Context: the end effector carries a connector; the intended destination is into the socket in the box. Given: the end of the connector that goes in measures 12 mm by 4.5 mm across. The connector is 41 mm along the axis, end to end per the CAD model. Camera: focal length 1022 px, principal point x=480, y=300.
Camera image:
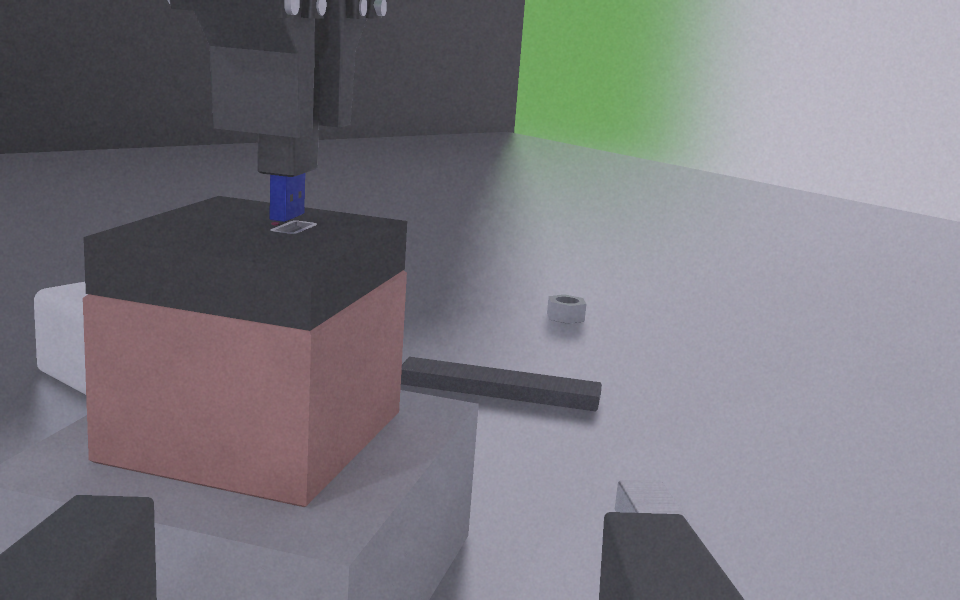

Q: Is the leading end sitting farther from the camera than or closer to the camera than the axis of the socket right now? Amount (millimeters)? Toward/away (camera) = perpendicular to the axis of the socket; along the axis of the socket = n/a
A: Farther, 1.3 mm

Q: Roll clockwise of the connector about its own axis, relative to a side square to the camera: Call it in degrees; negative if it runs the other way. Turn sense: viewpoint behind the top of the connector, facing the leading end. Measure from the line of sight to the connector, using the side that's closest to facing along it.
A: 24

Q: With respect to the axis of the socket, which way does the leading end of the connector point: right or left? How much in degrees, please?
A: 0 degrees
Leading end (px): x=287, y=216
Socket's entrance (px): x=294, y=227
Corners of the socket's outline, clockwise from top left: x=274, y=230, x=295, y=221, x=313, y=223, x=292, y=233
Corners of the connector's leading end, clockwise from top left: x=269, y=220, x=289, y=211, x=304, y=213, x=285, y=222
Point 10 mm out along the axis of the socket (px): x=295, y=188
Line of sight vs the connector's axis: 78 degrees
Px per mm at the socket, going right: 3.9
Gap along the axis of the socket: 2.4 mm
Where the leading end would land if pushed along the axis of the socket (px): x=287, y=225
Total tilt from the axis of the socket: 0 degrees
